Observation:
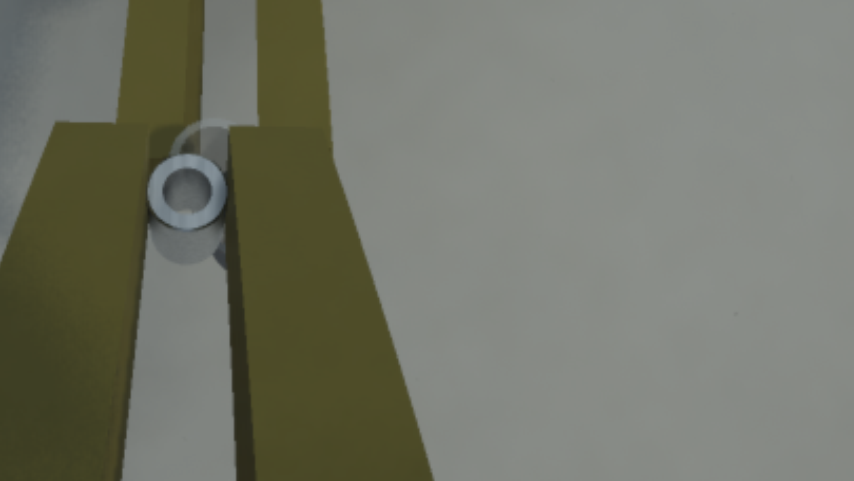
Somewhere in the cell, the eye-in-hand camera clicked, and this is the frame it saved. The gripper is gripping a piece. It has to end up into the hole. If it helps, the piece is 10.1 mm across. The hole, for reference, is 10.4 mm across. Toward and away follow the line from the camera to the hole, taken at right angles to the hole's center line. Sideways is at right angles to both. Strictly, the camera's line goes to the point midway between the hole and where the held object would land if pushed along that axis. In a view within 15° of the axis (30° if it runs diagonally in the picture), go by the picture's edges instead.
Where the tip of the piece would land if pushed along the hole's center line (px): (193, 239)
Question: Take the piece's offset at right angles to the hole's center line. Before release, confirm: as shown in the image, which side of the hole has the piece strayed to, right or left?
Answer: Left
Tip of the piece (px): (186, 230)
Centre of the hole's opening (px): (211, 157)
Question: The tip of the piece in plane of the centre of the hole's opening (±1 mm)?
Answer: No
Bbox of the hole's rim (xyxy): [178, 126, 245, 189]
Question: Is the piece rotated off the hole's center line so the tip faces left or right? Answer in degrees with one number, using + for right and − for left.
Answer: -10
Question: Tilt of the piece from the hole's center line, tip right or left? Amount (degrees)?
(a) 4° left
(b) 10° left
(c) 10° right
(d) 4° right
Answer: b
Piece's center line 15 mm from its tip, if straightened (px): (161, 195)
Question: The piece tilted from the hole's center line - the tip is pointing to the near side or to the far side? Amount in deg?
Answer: Far side, 7°
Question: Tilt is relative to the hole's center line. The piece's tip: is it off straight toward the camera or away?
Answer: Away, by 7°.
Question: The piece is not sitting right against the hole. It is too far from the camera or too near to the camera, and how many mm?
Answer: Too near to the camera, by 10.0 mm.
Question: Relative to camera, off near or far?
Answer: Near
